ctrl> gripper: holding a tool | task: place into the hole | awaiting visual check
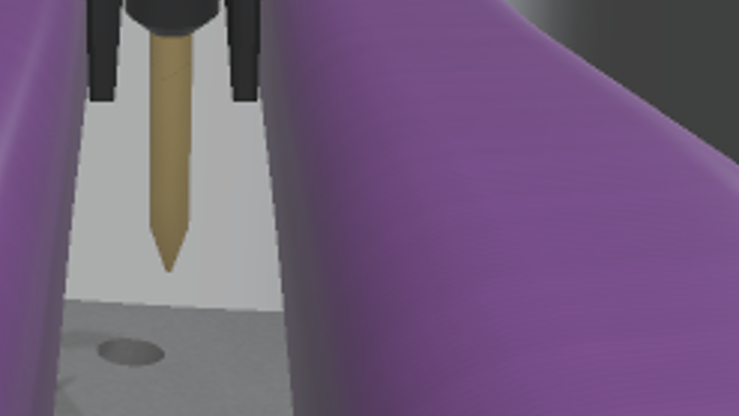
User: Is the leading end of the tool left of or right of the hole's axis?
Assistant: right

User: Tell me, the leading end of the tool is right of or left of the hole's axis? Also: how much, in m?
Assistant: right, 0.0032 m

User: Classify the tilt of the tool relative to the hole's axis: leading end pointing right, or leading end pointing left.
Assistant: right

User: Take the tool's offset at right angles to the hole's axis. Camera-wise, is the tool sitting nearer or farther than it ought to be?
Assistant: farther

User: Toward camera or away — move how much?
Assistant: 2.7 mm toward the camera.

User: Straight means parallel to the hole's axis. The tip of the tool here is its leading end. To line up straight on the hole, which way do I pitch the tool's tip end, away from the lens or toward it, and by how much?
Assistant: Toward the lens, 18°

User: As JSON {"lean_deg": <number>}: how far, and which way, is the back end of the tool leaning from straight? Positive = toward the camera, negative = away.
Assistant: {"lean_deg": 18}

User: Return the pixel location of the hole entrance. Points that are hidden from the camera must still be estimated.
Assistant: (130, 352)

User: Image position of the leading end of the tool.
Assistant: (168, 270)

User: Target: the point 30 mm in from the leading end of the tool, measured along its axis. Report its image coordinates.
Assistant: (172, 14)

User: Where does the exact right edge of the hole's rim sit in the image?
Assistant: (164, 354)

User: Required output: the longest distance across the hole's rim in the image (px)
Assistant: 68 px

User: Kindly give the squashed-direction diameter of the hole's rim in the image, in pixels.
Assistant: 27 px

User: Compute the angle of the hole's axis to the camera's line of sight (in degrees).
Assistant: 66°

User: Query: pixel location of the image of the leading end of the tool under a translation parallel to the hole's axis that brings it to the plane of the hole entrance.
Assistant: (162, 344)

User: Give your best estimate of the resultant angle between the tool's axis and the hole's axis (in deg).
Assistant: 18°
